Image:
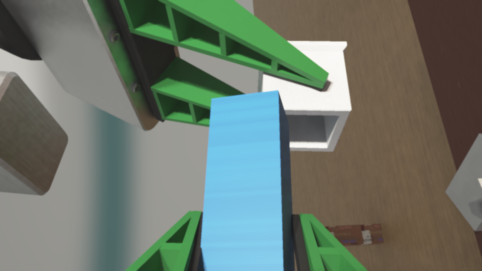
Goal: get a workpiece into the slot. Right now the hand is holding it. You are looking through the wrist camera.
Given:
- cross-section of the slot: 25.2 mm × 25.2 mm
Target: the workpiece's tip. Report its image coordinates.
(252, 111)
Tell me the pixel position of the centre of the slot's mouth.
(301, 132)
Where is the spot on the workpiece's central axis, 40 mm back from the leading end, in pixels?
(250, 232)
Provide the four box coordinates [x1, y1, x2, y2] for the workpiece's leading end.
[211, 89, 288, 129]
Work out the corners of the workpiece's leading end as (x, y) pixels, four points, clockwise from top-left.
(211, 98), (278, 89), (288, 123), (230, 129)
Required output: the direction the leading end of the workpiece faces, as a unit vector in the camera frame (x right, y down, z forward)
[0.02, -0.89, 0.46]
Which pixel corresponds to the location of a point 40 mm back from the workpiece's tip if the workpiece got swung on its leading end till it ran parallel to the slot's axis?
(249, 230)
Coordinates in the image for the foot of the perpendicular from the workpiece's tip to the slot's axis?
(302, 149)
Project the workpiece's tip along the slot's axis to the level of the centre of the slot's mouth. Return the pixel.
(252, 93)
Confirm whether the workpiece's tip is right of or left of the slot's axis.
Left
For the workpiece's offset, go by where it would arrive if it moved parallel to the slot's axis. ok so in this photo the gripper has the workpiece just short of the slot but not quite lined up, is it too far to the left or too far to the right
too far to the left
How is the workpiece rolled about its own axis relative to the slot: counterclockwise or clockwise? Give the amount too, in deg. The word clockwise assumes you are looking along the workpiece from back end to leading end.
Counterclockwise, 14°
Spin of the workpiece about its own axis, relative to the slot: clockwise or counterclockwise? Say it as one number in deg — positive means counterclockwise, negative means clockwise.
14
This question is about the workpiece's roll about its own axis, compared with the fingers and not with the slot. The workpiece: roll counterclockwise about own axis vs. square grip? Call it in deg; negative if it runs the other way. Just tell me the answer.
14
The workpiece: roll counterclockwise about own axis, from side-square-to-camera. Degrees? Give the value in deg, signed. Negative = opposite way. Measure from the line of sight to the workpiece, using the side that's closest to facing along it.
14
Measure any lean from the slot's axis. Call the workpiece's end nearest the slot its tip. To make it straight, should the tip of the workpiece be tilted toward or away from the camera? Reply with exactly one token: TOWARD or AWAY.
AWAY
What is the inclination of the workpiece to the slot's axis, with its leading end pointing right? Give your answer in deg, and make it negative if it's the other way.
0
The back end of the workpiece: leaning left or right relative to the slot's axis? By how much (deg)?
0°
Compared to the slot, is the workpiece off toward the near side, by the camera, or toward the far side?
Toward the near side, 26.9 mm.
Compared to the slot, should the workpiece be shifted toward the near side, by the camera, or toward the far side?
Toward the far side, 26.9 mm.
